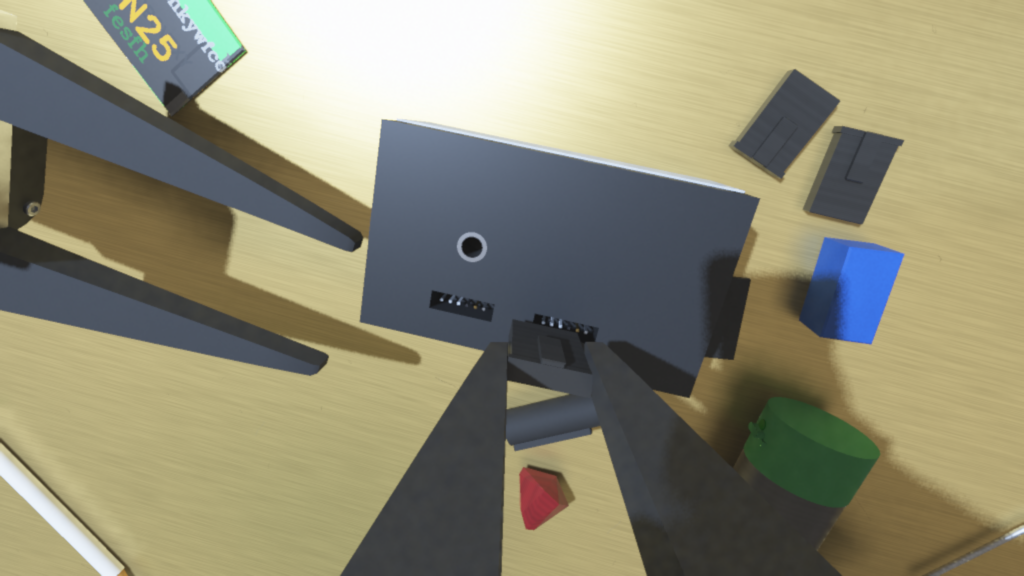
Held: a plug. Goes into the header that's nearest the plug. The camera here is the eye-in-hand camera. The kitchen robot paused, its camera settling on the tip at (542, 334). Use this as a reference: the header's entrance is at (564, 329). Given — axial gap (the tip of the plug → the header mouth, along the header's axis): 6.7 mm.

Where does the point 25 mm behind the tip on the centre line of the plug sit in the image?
(548, 372)
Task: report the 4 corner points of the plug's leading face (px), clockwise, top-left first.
(512, 318), (577, 332), (572, 349), (508, 335)
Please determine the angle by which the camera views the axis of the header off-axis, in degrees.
22°
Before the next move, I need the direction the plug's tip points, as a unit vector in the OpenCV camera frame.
[0.01, -0.25, 0.97]
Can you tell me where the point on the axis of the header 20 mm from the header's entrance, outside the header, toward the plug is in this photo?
(563, 359)
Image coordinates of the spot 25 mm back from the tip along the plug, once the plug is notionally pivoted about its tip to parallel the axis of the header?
(536, 376)
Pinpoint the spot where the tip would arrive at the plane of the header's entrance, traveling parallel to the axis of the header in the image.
(543, 325)
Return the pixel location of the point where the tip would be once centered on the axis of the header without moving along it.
(564, 338)
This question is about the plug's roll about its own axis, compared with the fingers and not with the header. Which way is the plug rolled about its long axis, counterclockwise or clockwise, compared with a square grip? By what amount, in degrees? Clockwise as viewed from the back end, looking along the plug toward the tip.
Clockwise, 13°
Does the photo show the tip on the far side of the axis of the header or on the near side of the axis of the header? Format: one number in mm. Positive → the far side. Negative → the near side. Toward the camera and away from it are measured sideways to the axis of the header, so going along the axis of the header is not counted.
-1
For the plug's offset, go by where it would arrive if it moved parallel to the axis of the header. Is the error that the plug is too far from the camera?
No
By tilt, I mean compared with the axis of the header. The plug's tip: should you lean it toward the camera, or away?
toward
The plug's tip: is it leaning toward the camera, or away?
away
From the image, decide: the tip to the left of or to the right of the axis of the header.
Left
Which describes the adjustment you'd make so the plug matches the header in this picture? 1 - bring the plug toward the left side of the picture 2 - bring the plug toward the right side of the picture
2
